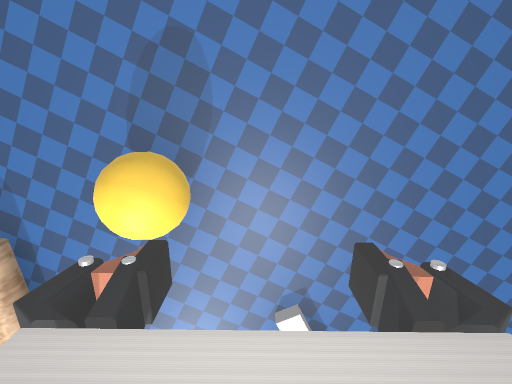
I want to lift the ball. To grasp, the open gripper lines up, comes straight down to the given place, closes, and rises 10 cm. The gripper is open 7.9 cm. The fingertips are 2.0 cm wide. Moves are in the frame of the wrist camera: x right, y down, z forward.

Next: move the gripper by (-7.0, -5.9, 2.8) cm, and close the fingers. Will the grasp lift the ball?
No
